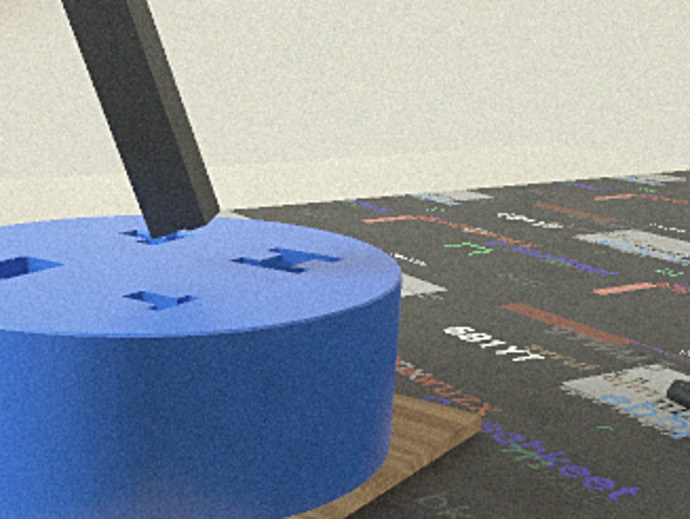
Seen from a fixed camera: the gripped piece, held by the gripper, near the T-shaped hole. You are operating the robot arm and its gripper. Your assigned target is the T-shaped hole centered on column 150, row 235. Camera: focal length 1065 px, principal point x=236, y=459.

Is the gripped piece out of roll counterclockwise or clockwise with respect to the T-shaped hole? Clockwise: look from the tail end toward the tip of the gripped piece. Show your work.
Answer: Across its tip, its midline runs from x=154, y=237 to x=214, y=218
Matched to the T-shaped hole, that would run from x=161, y=233 to x=207, y=222
So it's rolled about 26° counterclockwise
Answer: Counterclockwise
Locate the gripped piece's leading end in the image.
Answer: x=184, y=227
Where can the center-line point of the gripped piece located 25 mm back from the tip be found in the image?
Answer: x=147, y=127
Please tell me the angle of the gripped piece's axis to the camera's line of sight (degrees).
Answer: 82
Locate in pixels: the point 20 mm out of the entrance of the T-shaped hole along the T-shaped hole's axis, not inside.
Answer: x=149, y=163
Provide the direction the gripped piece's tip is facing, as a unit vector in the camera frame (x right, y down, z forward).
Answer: [0.33, 0.88, 0.34]
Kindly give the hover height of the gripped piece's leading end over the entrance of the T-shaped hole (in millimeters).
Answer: 9.9
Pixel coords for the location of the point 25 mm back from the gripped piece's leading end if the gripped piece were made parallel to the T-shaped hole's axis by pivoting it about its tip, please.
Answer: x=183, y=121
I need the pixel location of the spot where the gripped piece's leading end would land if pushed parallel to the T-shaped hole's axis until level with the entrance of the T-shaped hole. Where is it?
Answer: x=184, y=267
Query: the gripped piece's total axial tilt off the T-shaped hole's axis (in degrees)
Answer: 20
